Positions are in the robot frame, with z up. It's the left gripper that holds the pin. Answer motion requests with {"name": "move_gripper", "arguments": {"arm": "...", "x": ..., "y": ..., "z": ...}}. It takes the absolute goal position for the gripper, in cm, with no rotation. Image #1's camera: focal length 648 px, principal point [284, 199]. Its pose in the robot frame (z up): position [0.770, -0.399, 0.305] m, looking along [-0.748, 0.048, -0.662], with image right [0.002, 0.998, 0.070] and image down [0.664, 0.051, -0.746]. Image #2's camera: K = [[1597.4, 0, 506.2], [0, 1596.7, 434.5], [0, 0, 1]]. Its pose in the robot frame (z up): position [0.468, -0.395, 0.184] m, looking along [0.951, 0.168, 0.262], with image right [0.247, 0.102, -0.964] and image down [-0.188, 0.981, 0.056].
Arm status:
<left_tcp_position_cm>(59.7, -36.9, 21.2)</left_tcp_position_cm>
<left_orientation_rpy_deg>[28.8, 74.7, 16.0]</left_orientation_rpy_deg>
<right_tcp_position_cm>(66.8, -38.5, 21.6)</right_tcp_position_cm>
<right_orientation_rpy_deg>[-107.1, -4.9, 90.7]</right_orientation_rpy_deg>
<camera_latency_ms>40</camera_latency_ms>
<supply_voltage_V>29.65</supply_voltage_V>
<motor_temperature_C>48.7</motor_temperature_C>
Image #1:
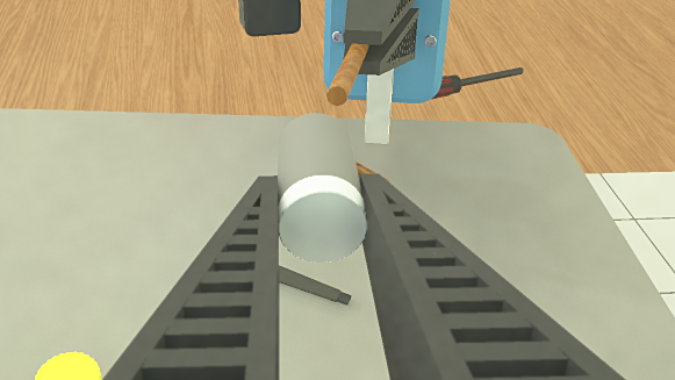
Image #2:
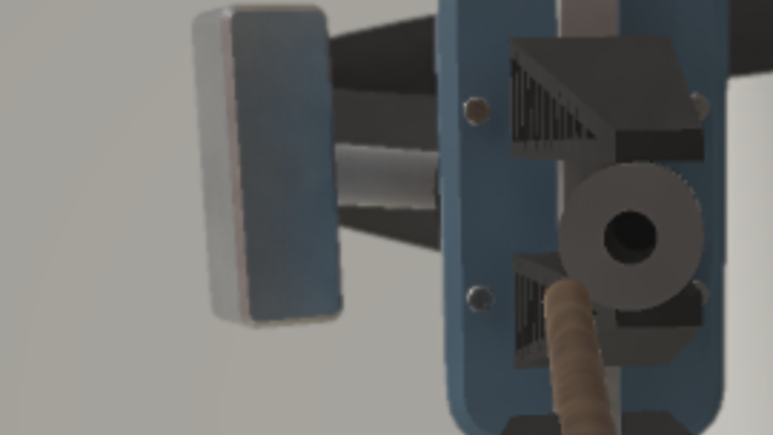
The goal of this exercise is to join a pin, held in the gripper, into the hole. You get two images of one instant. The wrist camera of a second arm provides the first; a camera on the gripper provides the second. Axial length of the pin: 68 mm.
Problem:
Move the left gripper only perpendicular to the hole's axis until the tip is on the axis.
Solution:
{"name": "move_gripper", "arguments": {"arm": "left", "x": 59.8, "y": -37.4, "z": 20.5}}
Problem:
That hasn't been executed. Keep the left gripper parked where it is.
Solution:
{"name": "move_gripper", "arguments": {"arm": "left", "x": 59.7, "y": -36.9, "z": 21.2}}
